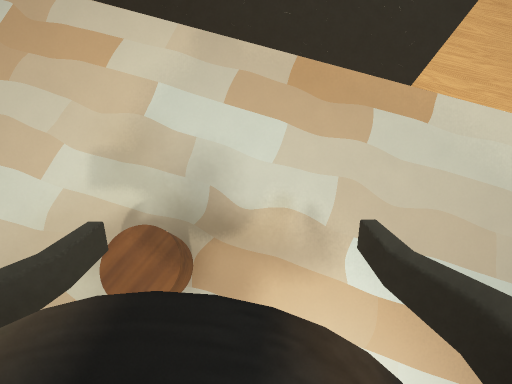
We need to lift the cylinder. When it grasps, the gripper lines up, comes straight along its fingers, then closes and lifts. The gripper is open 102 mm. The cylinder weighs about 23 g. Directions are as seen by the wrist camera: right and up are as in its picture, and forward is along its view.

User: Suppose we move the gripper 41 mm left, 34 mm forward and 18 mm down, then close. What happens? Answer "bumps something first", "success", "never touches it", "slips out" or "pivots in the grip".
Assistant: success

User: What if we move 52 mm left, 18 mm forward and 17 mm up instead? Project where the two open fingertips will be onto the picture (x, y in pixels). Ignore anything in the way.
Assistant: (16, 194) and (233, 192)
